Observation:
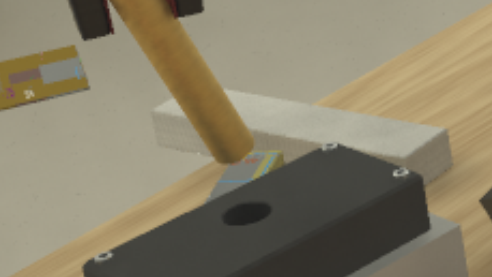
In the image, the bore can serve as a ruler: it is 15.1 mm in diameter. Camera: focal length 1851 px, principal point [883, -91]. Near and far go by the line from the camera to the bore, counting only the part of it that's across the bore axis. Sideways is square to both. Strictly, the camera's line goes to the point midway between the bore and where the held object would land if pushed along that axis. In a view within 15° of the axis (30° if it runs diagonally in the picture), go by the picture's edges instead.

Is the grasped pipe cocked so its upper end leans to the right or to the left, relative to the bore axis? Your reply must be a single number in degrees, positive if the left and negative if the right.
16

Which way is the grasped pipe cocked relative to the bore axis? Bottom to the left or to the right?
right

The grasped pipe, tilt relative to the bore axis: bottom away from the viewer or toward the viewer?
away

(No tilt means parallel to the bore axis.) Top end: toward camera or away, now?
toward
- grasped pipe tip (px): [234, 148]
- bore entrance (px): [246, 213]
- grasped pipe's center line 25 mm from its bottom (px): [199, 94]
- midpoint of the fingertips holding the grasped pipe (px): [140, 19]
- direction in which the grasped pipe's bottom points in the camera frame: [0.20, 0.74, 0.64]
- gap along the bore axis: 23.3 mm
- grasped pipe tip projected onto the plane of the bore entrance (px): [247, 214]
